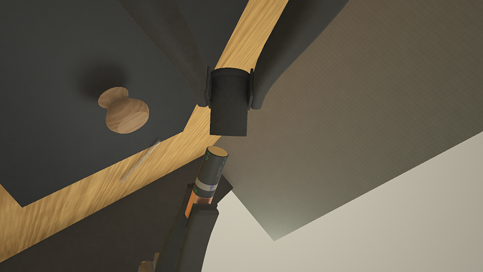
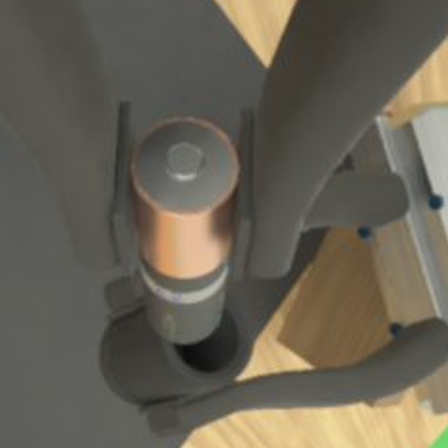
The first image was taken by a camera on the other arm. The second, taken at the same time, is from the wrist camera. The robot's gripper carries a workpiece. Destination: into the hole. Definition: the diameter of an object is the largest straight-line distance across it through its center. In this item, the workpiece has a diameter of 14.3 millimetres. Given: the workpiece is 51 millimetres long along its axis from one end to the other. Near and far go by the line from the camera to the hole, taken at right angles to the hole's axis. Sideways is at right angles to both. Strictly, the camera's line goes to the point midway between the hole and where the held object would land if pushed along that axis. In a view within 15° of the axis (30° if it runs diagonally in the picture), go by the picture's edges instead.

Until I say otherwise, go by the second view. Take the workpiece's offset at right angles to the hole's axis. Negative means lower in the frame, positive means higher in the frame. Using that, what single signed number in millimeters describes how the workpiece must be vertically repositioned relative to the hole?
-7 mm
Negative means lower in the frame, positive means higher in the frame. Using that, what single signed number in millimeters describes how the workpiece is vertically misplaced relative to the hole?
+7 mm
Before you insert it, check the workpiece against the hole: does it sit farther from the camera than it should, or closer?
Closer
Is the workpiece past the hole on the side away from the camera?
No
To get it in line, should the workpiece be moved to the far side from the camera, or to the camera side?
To the far side from the camera, 8 mm.
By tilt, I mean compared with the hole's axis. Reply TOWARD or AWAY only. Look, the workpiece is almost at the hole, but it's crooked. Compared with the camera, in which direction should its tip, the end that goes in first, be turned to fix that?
TOWARD
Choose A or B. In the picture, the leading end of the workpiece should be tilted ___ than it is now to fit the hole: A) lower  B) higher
B
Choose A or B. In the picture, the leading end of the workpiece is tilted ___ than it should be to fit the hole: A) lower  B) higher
A
